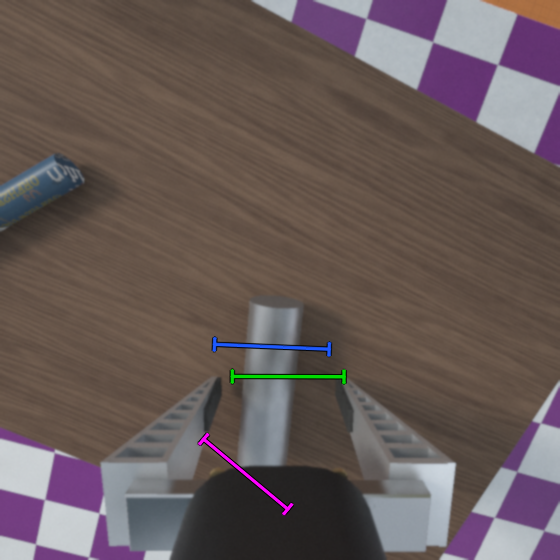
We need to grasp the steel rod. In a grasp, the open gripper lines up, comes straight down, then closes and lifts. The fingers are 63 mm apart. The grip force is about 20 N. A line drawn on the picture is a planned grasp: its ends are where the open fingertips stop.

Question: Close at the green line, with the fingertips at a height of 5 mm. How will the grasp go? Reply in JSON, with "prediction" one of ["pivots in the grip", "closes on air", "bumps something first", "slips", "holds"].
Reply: {"prediction": "holds"}
